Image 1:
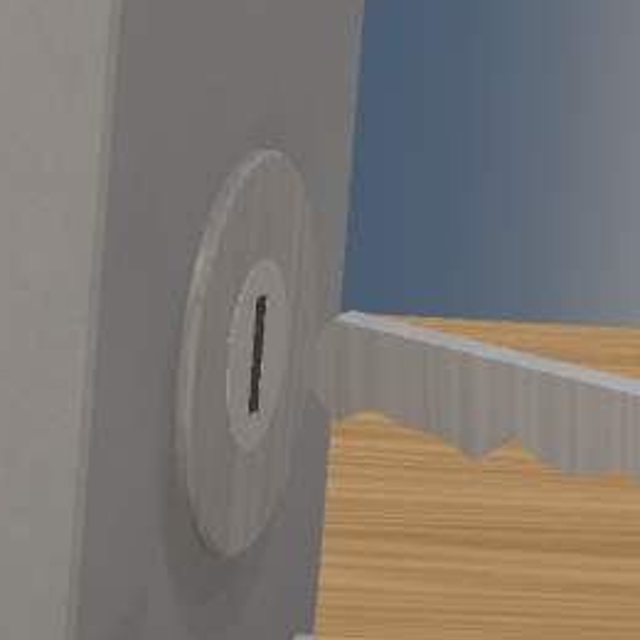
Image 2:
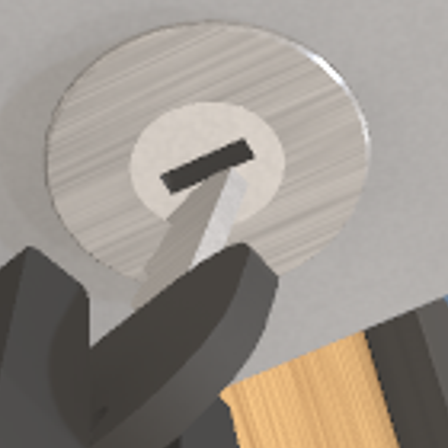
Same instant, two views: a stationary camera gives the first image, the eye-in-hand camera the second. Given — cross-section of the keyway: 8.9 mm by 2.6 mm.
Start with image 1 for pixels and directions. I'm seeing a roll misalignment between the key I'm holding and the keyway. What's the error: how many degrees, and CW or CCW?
16° CCW
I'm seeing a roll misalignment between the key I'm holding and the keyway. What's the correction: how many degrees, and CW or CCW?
16° CW
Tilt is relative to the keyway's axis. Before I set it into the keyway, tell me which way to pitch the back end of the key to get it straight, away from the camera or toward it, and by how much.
Away from the camera by 18°
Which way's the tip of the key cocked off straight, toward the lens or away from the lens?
Away
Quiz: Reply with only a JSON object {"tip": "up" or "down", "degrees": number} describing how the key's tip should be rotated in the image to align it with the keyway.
{"tip": "down", "degrees": 6}
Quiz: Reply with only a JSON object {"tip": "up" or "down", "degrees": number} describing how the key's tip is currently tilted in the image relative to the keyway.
{"tip": "up", "degrees": 6}
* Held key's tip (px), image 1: (310, 359)
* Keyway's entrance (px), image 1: (257, 354)
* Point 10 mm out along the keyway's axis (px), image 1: (389, 371)
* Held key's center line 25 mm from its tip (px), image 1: (607, 436)
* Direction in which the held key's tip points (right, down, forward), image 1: [-0.70, -0.17, 0.70]
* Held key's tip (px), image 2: (210, 191)
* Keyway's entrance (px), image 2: (207, 166)
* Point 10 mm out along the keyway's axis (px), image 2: (213, 230)
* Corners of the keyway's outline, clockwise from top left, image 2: (158, 175), (243, 137), (256, 157), (171, 195)
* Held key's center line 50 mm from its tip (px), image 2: (103, 439)
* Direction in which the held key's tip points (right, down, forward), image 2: [0.19, -0.31, 0.93]
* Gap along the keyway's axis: 4.1 mm
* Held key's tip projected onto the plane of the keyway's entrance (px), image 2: (208, 165)
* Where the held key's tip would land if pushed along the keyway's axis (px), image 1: (257, 352)
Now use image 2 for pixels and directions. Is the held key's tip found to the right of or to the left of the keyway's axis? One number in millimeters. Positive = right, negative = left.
0.1
